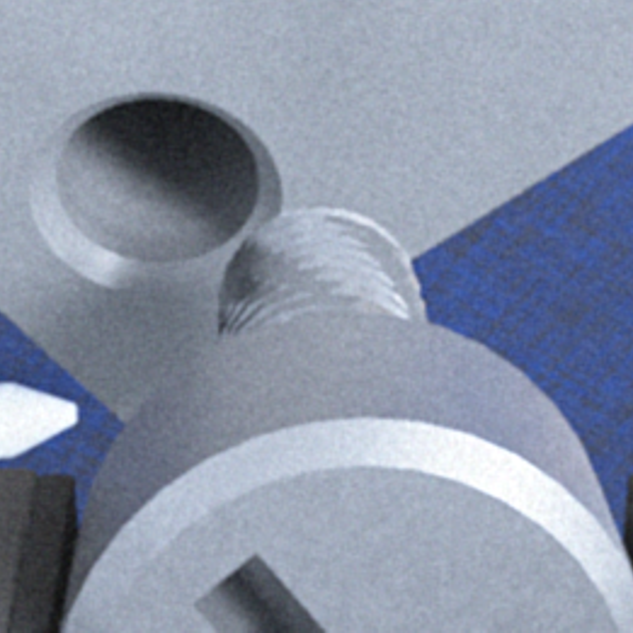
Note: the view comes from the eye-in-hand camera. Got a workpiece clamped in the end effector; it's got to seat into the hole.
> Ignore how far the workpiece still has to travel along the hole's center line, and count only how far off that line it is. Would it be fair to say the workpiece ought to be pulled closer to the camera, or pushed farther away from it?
pushed
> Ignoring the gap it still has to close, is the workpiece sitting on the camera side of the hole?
Yes
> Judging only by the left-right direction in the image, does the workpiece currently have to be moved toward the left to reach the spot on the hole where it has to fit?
Yes
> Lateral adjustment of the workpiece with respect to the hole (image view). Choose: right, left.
Left
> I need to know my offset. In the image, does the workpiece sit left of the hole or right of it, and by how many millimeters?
Right of it, 14 mm
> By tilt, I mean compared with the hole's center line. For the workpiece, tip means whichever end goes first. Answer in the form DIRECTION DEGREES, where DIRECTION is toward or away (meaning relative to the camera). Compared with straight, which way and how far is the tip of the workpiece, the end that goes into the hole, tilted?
away 19.6
